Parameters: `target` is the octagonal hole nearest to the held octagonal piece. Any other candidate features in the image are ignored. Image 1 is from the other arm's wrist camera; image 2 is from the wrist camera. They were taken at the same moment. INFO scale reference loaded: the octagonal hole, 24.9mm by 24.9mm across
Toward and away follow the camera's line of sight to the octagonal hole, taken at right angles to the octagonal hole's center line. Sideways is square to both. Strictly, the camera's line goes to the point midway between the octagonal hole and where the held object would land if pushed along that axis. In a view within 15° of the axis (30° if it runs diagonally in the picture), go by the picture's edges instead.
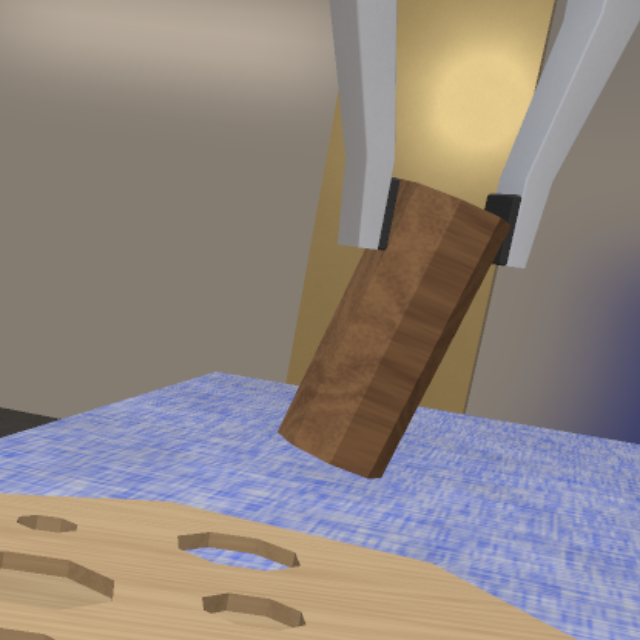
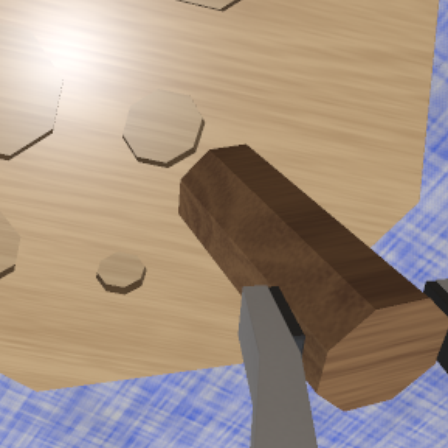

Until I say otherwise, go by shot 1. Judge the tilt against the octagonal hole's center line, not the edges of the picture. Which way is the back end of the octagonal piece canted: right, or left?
It's canted right.
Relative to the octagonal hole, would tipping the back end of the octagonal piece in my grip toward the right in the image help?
No
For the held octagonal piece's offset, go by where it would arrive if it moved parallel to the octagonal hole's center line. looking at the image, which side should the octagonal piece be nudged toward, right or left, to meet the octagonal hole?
left
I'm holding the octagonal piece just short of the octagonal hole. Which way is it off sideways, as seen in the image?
Right.
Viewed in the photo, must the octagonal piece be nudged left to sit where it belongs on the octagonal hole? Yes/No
Yes
